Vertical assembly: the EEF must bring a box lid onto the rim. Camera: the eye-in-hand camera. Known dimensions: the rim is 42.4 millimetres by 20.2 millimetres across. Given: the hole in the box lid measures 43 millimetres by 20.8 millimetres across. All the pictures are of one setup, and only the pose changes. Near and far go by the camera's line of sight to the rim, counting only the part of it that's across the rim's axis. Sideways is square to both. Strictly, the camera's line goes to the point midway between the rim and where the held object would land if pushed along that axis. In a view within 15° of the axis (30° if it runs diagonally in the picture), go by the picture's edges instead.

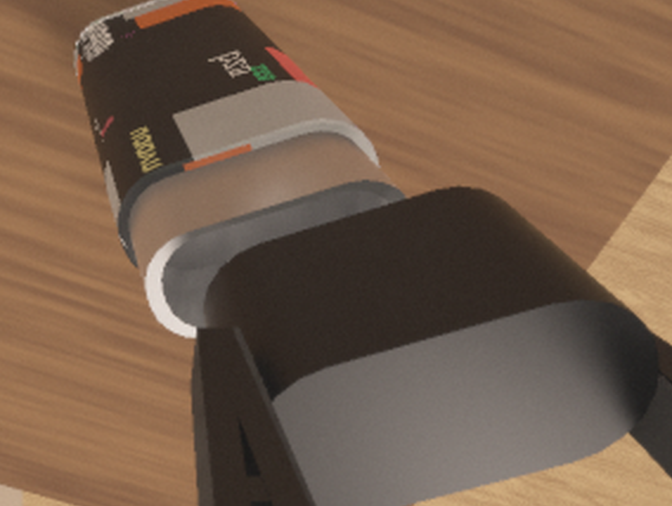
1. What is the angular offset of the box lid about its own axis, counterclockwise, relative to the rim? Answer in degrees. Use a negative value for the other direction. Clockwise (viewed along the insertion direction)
0

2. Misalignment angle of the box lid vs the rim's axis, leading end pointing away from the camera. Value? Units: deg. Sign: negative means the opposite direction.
0

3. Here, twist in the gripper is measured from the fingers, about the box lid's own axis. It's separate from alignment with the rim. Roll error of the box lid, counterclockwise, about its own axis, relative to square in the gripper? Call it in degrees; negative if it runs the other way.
20

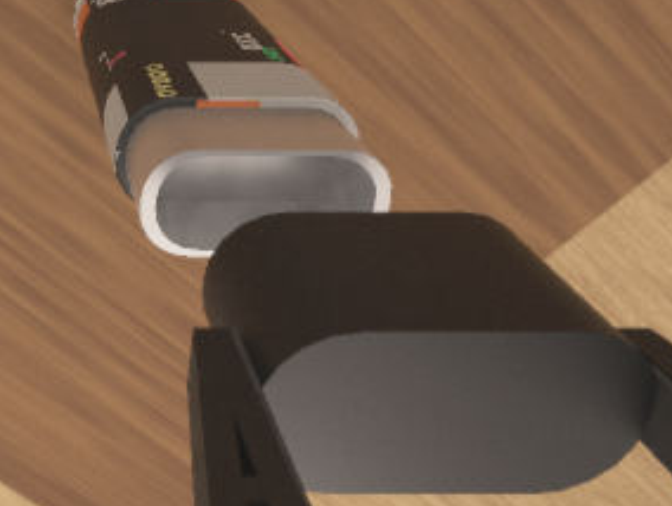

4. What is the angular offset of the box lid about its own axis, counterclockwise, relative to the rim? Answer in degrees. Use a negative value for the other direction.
0

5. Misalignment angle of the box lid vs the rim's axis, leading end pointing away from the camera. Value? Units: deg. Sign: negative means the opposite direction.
0

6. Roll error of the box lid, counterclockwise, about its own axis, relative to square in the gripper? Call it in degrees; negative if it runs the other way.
0

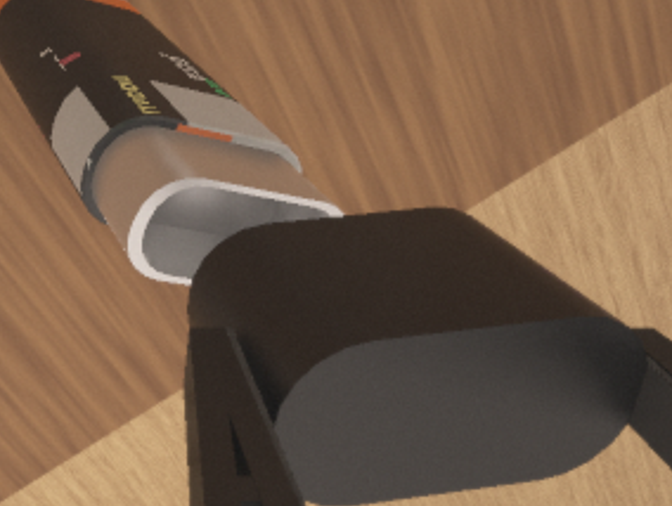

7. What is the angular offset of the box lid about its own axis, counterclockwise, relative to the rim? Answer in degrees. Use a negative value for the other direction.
19

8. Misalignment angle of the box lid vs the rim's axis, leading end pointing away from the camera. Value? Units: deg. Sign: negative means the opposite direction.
7

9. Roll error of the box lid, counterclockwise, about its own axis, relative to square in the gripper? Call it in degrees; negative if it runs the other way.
2

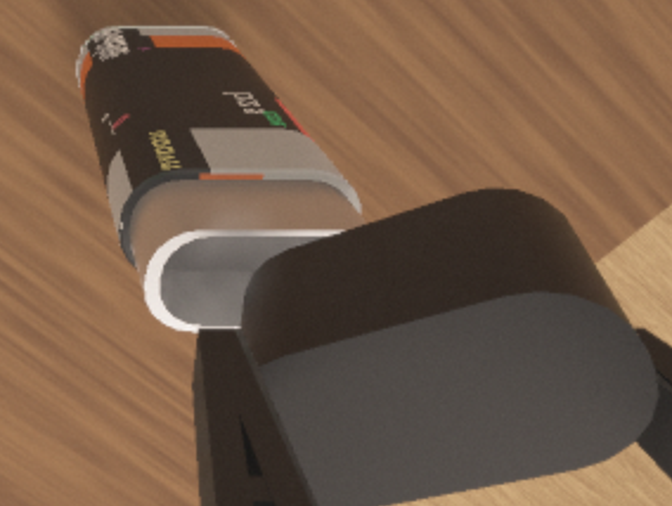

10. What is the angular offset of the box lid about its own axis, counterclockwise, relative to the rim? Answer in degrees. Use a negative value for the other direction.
29

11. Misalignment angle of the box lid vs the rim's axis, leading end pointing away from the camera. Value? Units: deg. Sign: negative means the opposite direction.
12

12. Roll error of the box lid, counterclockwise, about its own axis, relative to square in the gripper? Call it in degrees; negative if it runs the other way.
29

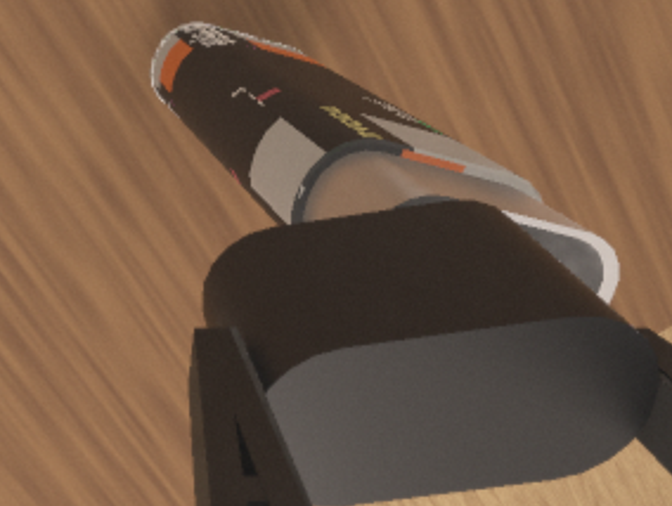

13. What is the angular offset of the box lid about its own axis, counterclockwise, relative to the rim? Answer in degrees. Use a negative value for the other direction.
26

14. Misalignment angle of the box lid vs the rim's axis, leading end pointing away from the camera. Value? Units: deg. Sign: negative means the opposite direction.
1

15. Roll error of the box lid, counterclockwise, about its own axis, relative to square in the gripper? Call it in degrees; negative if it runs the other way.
10

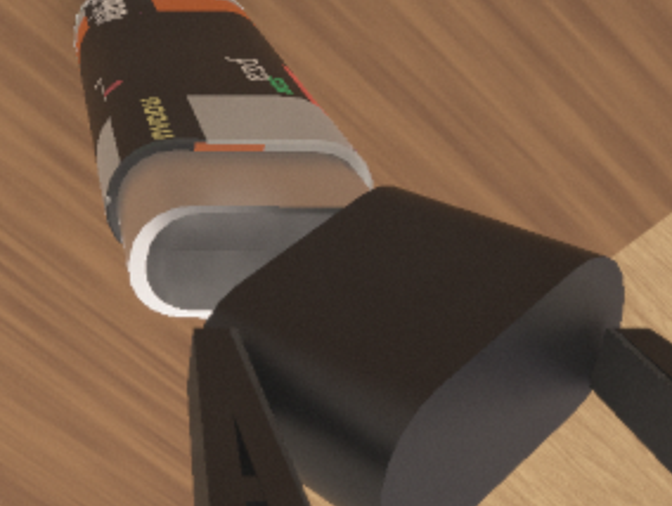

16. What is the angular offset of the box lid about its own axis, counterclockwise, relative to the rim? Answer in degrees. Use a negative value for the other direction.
18

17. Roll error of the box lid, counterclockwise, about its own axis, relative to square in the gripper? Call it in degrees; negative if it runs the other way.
20

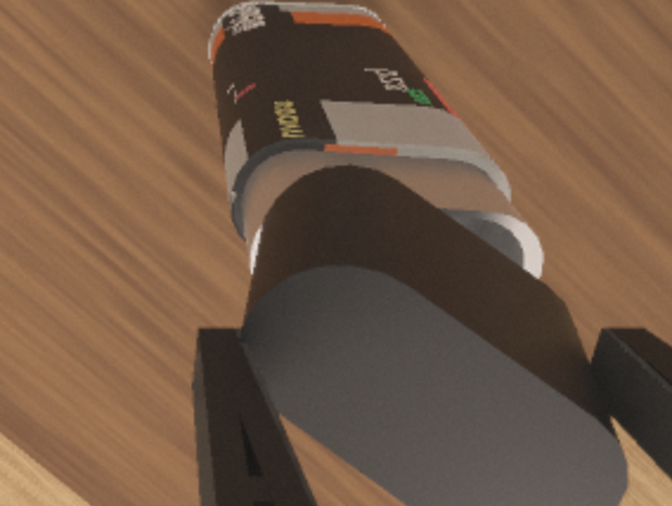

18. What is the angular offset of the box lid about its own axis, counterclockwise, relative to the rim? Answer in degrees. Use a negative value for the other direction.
-31

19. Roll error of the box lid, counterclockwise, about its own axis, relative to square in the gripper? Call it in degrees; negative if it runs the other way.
-31

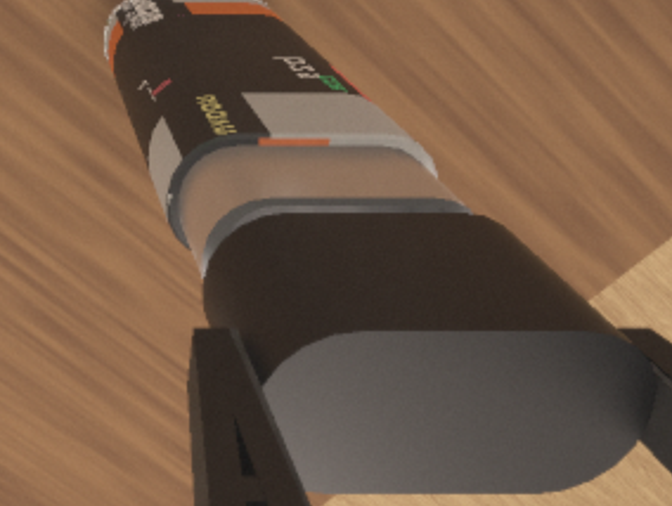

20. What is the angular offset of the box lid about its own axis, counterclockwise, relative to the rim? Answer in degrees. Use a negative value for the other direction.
0

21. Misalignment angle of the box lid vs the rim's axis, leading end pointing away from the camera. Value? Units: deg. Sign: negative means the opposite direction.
0

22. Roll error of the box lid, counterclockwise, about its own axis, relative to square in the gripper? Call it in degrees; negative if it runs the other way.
0
